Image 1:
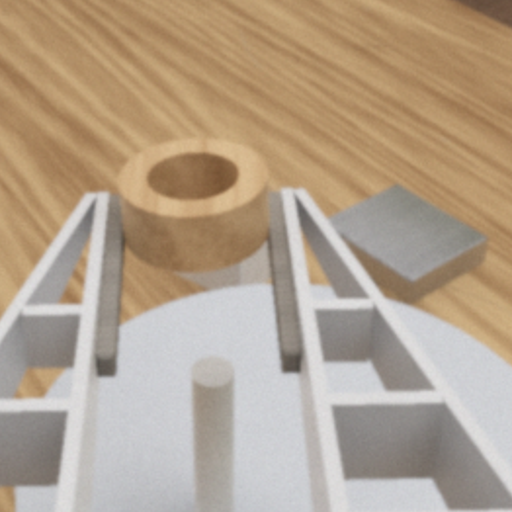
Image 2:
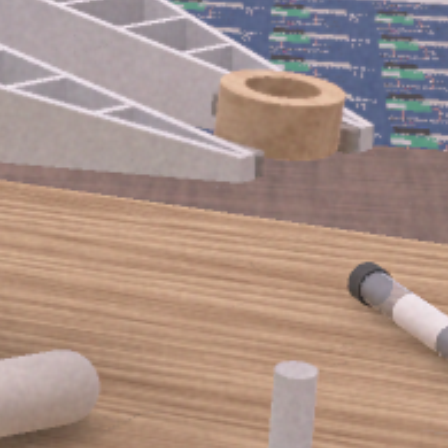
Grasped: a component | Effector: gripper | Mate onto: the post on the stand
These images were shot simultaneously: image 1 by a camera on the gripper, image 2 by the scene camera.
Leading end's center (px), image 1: (196, 231)
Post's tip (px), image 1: (212, 371)
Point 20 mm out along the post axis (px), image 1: (211, 271)
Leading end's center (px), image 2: (275, 141)
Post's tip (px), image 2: (296, 369)
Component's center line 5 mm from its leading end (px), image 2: (279, 110)
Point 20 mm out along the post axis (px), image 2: (306, 251)
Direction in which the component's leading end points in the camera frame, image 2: [-0.11, 0.92, 0.38]
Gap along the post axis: 34.8 mm
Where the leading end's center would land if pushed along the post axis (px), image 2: (259, 346)
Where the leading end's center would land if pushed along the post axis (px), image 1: (200, 418)

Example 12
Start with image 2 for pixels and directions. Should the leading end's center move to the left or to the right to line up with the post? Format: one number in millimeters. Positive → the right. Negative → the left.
6.1

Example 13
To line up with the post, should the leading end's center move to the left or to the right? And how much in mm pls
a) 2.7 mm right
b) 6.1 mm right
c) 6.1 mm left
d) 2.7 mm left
b

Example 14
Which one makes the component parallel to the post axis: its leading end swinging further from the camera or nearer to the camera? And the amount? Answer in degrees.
0°

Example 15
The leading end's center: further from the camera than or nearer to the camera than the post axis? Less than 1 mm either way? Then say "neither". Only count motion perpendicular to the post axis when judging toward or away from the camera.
Further

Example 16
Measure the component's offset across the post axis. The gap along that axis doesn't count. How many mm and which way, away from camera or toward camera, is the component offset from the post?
8.2 mm away from the camera.

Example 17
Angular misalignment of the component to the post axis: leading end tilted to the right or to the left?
Left

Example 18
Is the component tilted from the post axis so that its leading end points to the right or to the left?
Left
